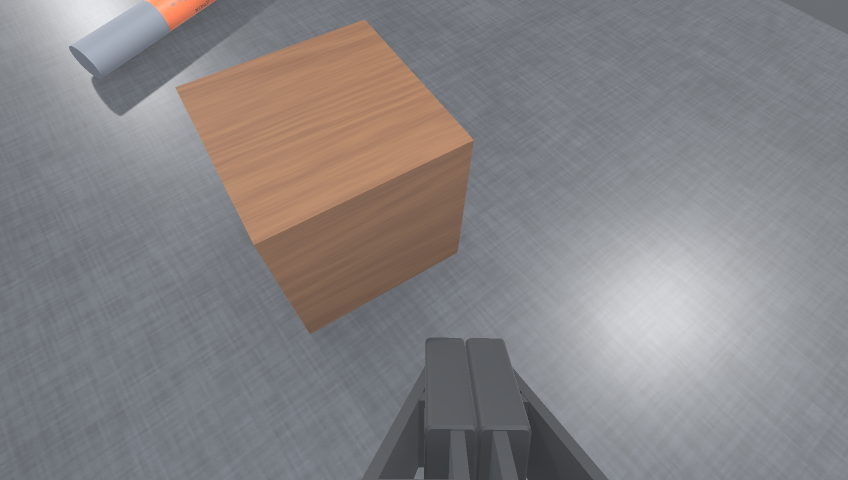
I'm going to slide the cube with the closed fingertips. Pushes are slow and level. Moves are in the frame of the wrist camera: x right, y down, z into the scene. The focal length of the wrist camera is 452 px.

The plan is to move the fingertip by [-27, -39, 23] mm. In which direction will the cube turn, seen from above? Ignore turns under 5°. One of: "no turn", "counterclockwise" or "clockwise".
no turn

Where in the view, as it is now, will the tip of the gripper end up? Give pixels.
[365, 214]

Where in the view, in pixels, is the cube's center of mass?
[336, 181]

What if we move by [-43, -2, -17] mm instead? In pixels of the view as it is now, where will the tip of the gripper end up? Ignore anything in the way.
[256, 385]

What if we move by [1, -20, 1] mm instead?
[466, 285]

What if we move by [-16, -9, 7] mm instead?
[400, 329]

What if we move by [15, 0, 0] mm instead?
[527, 371]

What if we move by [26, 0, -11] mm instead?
[588, 386]
